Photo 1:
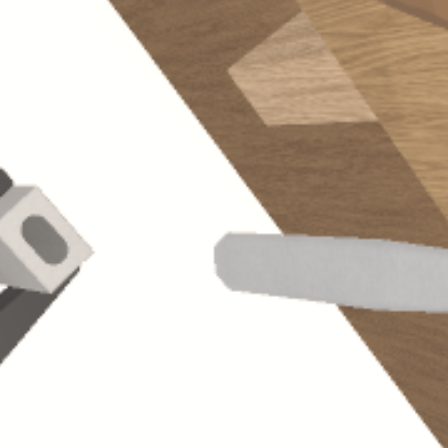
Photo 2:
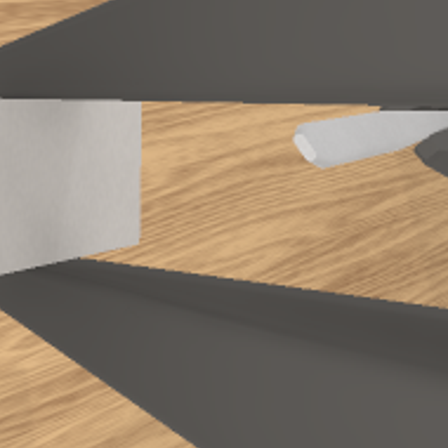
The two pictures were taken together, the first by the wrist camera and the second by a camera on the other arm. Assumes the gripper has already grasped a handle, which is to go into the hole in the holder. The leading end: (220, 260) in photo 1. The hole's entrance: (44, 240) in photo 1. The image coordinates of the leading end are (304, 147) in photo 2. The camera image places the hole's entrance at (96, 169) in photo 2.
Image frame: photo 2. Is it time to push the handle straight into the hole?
No. Turn the handle 37 degrees counterclockwise, as seen from its tail end. Then guide it straight in.
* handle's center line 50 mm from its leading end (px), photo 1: (417, 278)
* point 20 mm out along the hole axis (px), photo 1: (87, 244)
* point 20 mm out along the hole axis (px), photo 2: (170, 161)
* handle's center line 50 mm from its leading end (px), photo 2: (401, 128)
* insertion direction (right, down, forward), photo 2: [-0.59, 0.05, -0.80]
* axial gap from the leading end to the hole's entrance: 69.0 mm
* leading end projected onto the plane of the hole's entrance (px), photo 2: (102, 169)
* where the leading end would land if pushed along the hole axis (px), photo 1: (41, 242)
